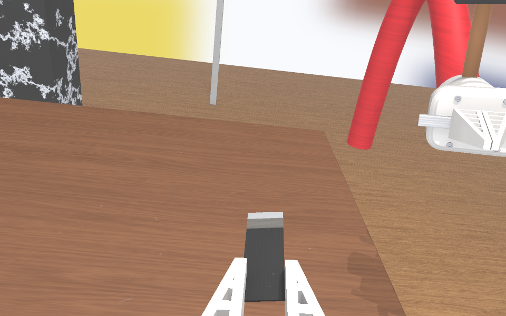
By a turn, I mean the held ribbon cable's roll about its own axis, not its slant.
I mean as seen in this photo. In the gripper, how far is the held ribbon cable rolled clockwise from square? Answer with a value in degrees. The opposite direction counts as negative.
-5
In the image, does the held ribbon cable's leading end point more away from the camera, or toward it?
away
